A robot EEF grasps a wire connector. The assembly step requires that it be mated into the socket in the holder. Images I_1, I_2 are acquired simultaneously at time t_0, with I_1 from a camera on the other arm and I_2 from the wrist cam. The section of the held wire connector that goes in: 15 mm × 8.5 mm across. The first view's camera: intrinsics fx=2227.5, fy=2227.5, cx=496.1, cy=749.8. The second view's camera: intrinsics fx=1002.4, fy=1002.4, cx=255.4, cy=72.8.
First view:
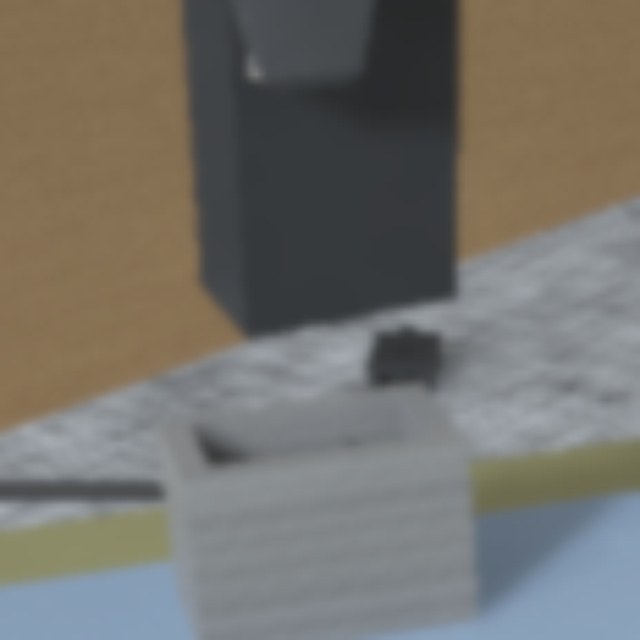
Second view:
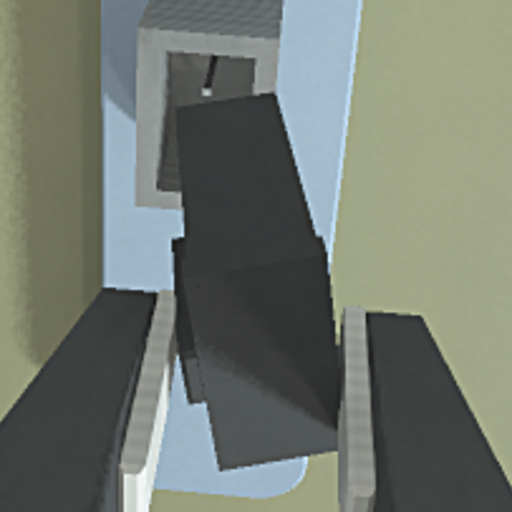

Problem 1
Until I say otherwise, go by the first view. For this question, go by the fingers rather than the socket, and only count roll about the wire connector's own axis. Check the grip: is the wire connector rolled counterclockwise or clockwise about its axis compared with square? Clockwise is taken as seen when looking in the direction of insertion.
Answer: Counterclockwise
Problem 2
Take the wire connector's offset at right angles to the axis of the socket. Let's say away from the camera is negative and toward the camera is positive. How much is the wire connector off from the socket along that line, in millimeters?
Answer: +3.5 mm
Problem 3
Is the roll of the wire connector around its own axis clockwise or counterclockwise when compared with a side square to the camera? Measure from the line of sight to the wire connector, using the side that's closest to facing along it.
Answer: Counterclockwise
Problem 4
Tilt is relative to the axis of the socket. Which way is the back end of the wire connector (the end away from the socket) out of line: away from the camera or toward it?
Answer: Toward it
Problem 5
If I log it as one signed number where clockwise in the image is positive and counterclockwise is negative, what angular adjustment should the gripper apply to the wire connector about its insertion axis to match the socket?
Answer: 11°
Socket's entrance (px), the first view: (308, 430)
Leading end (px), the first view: (329, 295)
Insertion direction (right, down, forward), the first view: [0.05, 0.88, 0.48]
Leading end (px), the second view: (236, 174)
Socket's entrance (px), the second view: (204, 126)
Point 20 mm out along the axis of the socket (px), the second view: (177, 249)
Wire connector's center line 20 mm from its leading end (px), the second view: (262, 324)
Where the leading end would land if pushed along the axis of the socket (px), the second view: (244, 116)
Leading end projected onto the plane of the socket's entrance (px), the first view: (341, 445)
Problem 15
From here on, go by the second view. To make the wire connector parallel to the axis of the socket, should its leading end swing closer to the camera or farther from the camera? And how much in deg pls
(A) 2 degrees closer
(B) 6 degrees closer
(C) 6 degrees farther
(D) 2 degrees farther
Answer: A
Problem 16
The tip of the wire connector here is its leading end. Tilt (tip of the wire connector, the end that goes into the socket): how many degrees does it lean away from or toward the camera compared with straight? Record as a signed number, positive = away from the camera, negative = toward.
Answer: 2°
